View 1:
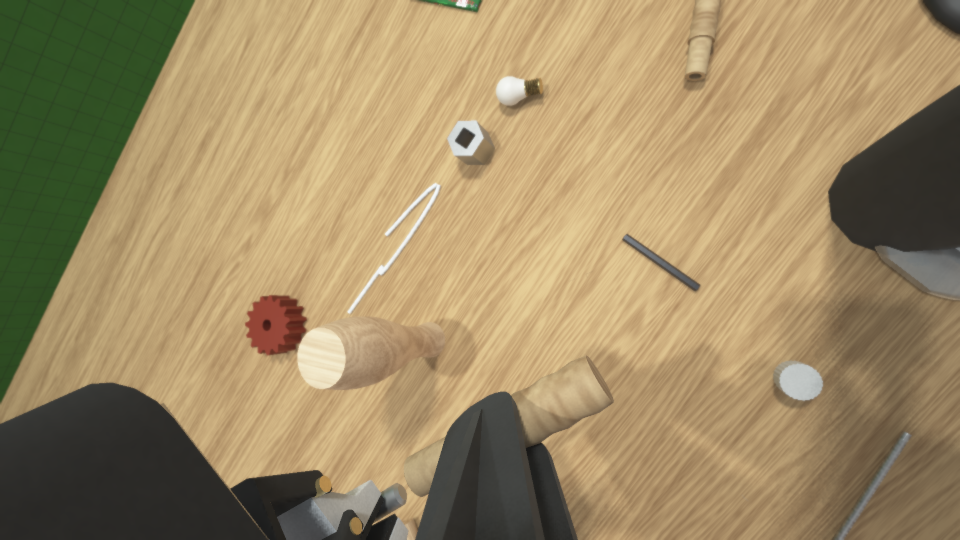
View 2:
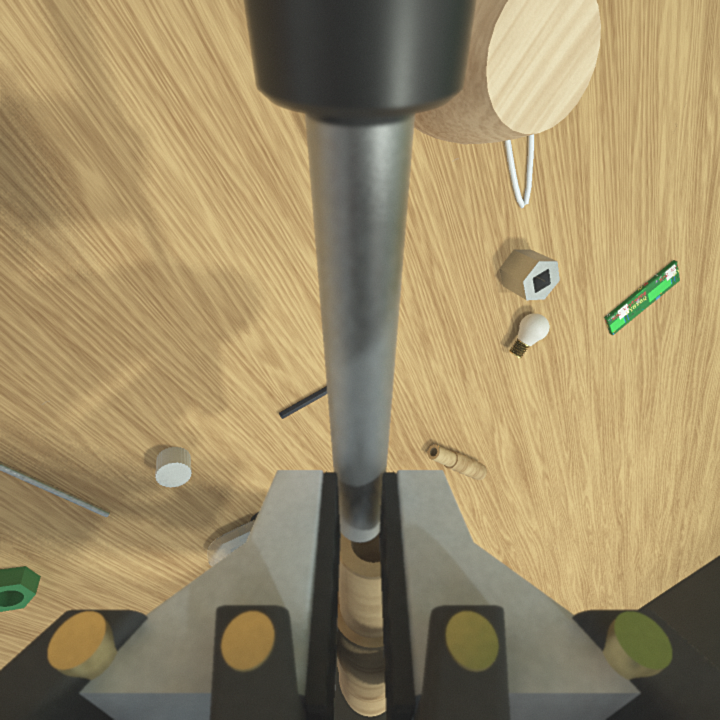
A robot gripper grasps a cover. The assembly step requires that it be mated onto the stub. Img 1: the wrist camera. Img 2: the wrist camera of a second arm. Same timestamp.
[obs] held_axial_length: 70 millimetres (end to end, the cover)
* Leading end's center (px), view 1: x=416, y=476
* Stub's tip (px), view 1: x=402, y=492
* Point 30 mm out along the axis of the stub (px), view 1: x=476, y=447
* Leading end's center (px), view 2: x=372, y=540
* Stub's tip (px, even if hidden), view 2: x=360, y=522
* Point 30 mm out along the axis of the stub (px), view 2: x=360, y=586
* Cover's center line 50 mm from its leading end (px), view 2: x=370, y=652
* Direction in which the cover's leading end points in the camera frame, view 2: [-0.01, -0.80, -0.59]
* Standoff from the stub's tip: 7.2 mm
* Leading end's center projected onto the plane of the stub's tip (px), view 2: x=373, y=522
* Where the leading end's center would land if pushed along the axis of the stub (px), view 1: x=398, y=486
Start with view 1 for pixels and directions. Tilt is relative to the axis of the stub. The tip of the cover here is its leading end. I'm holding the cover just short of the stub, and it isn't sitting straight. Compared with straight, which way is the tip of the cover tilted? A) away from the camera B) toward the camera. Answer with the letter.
A
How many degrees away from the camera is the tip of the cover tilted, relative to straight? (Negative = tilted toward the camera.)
7°
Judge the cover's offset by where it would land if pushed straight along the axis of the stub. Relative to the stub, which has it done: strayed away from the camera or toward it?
toward
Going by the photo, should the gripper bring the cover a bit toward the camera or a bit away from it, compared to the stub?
A bit away from the camera, 0.9 mm.
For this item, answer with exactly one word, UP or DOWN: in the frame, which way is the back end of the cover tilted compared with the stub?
DOWN
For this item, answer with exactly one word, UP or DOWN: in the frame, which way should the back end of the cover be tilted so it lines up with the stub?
UP
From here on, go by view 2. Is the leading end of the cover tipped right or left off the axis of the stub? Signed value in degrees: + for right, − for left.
-1
